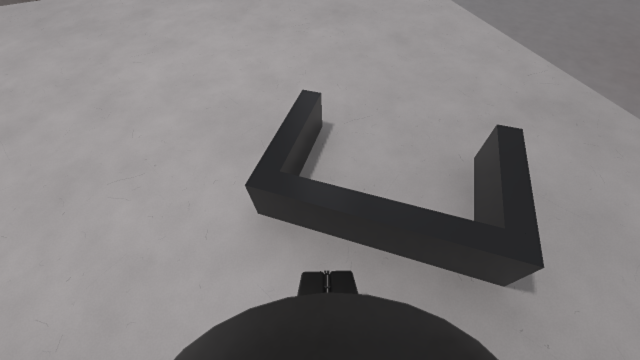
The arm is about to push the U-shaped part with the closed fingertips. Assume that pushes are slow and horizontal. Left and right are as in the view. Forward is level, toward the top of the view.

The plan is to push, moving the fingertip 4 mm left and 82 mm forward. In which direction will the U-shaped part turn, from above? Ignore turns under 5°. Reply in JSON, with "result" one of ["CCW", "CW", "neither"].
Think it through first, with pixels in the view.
The push goes from [327, 283] to [319, 154].
In the view, it goes mostly up.
The center of mass is at [382, 190]. Projected to the push's height, it's at [385, 181].
The push's line passes left of the center of mass.
Pushing up, left of the center of mass, turns it clockwise.
Answer: {"result": "CW"}

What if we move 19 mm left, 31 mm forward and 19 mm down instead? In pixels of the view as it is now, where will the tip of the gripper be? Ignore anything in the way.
[296, 238]
